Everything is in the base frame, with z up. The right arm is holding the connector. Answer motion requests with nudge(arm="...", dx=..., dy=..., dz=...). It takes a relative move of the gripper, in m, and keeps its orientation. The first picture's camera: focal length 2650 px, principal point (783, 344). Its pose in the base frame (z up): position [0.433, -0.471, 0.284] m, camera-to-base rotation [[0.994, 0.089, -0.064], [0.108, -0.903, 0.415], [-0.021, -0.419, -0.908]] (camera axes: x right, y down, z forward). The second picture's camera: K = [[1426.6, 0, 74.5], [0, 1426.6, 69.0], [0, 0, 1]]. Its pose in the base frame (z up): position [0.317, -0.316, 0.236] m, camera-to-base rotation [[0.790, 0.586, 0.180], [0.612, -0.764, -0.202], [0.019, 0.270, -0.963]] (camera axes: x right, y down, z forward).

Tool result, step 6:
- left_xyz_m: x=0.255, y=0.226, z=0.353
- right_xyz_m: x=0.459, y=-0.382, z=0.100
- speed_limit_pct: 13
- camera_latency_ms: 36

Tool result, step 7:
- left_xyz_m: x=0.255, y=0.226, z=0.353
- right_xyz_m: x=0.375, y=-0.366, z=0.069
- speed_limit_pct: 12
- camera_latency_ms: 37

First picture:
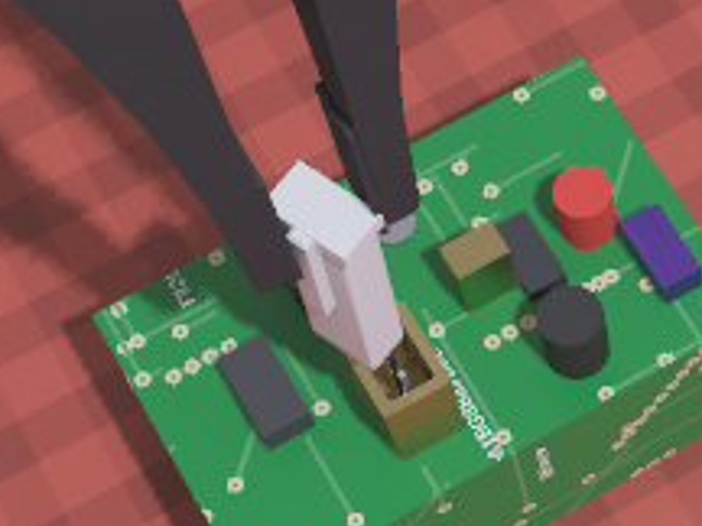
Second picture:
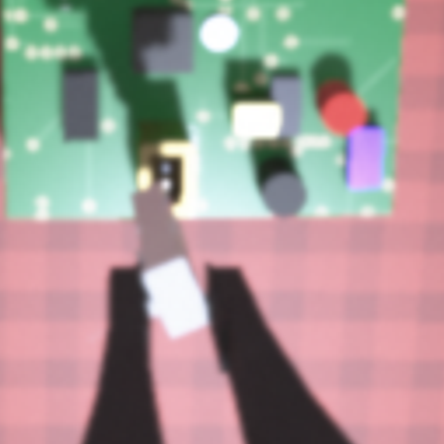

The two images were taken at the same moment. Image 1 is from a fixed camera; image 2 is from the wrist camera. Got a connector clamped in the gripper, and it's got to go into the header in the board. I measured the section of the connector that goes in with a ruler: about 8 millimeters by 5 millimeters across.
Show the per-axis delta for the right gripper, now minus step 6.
x=-0.084, y=0.016, z=-0.031
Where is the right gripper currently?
x=0.375, y=-0.366, z=0.069
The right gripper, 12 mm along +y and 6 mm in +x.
nudge(arm="right", dx=0.006, dy=0.012, dz=0.000)
